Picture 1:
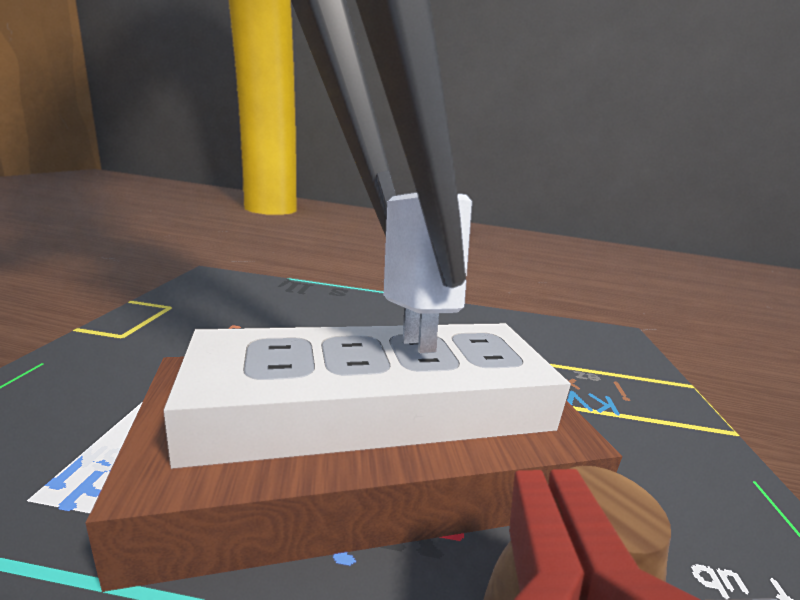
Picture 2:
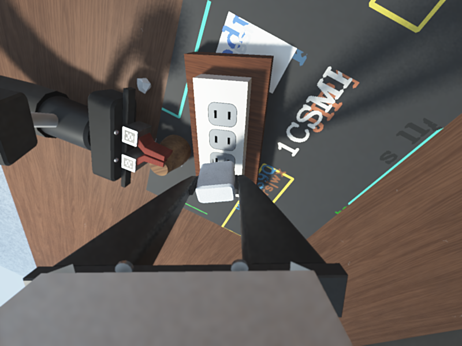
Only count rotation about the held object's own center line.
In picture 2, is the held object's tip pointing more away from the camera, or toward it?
away
